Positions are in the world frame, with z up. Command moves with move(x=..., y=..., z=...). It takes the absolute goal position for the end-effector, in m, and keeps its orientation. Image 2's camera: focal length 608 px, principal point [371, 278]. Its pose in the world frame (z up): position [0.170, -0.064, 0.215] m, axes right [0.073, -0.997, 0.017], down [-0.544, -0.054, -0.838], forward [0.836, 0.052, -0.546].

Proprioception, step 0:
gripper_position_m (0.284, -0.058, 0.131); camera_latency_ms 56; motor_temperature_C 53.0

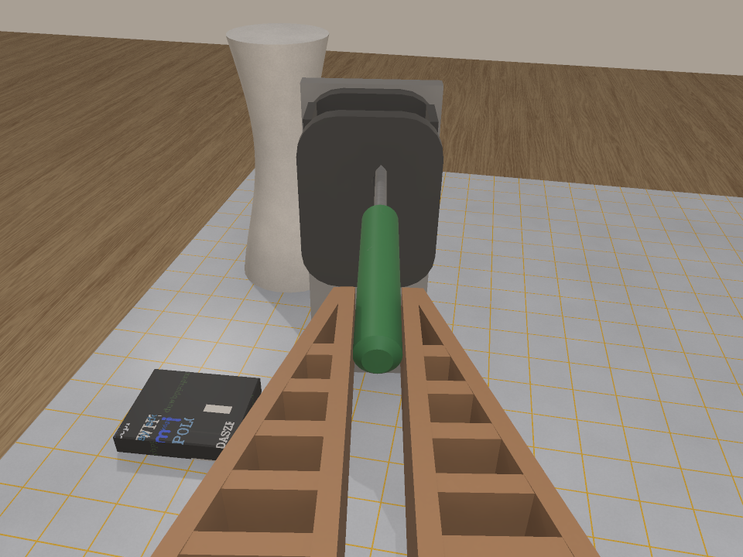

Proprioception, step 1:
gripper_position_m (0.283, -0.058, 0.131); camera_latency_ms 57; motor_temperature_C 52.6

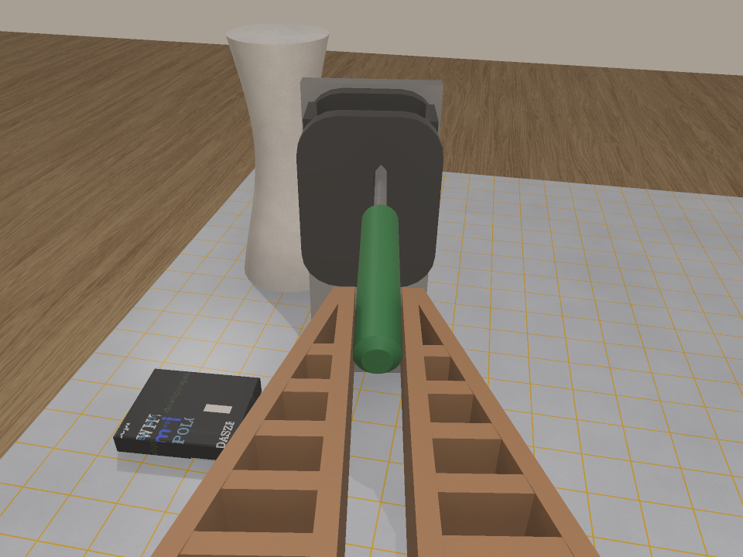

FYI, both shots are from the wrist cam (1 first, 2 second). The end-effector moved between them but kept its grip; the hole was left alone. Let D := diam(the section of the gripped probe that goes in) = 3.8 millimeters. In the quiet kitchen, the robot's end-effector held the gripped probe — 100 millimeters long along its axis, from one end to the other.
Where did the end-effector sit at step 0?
(0.284, -0.058, 0.131)
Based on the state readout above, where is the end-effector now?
(0.283, -0.058, 0.131)
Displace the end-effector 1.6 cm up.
move(x=0.283, y=-0.058, z=0.147)
